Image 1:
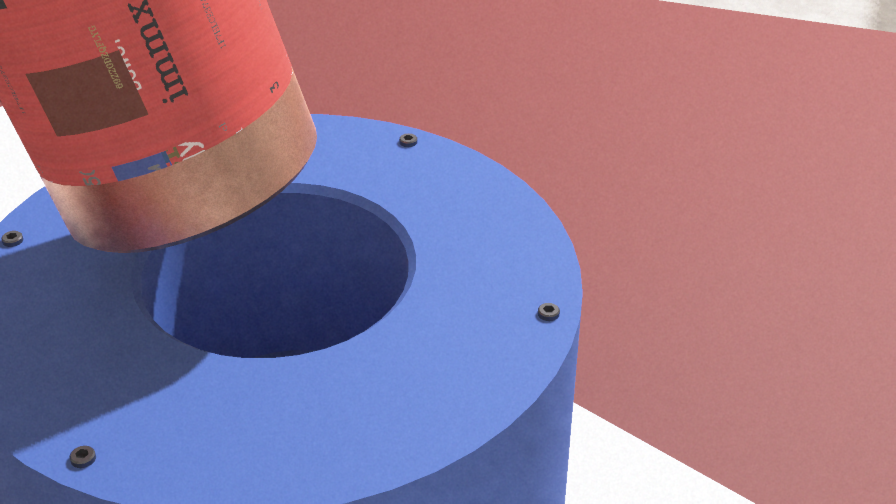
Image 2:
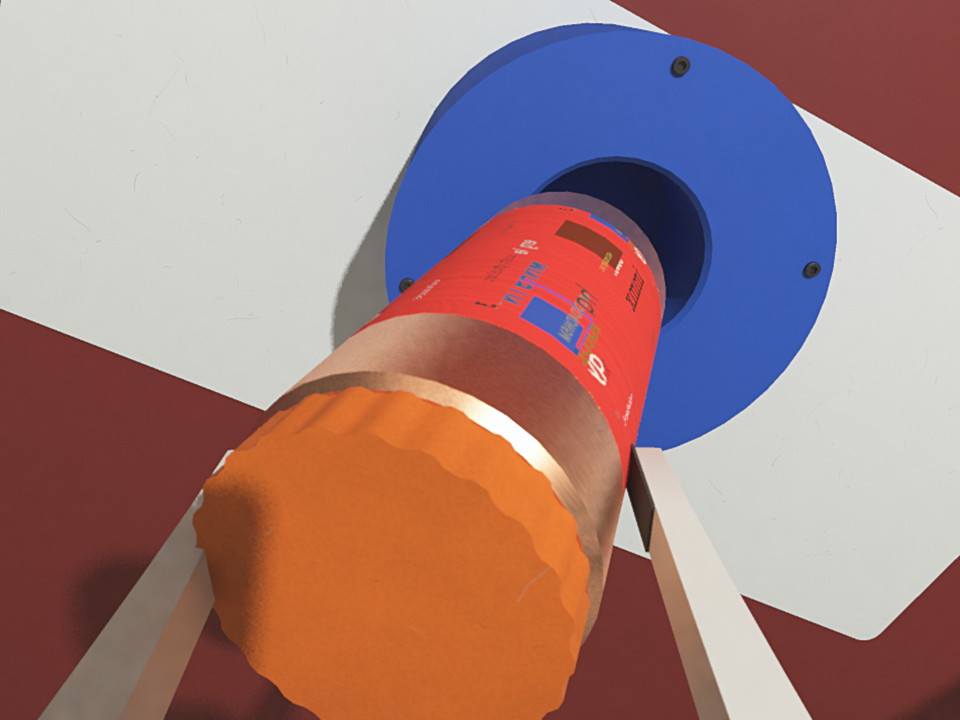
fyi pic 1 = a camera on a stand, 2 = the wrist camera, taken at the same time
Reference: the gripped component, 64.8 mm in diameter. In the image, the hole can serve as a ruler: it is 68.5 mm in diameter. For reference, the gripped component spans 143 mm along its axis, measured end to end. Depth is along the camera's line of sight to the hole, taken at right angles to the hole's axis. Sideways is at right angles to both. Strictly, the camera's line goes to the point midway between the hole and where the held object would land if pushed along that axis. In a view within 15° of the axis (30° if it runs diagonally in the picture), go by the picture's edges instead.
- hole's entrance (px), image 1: (275, 263)
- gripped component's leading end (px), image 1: (195, 181)
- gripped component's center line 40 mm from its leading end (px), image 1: (129, 35)
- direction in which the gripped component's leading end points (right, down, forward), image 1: [0.28, 0.82, 0.50]
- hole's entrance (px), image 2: (607, 262)
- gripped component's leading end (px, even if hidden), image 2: (562, 291)
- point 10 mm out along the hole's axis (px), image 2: (612, 272)
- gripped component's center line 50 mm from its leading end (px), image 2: (524, 355)
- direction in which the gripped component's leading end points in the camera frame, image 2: [0.29, -0.41, 0.86]
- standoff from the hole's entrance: 23 mm
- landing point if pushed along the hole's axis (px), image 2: (555, 267)
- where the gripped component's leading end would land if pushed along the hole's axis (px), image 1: (206, 256)

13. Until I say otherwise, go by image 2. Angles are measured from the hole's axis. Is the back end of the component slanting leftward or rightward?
It slants leftward.

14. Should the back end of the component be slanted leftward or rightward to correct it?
It should be slanted rightward.

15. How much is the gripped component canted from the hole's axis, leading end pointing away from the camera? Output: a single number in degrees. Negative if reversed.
8

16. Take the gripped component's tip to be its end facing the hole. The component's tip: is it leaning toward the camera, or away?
away

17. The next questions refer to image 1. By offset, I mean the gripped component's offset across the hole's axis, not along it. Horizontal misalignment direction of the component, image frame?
left

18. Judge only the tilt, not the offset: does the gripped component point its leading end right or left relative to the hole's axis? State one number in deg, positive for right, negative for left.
15
